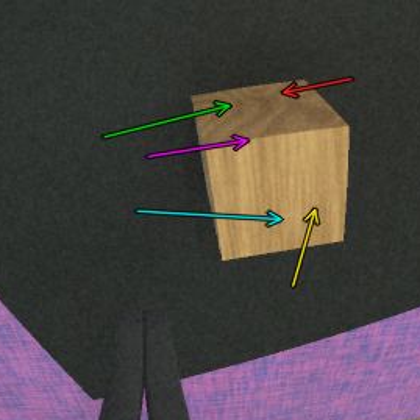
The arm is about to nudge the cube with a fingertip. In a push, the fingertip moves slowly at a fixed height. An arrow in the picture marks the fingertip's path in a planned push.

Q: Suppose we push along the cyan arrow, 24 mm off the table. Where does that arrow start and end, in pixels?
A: From (137, 211) to (280, 219)

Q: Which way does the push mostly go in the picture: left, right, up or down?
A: right

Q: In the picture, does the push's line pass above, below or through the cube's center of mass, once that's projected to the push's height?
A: Below it

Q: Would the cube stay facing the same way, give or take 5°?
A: No.
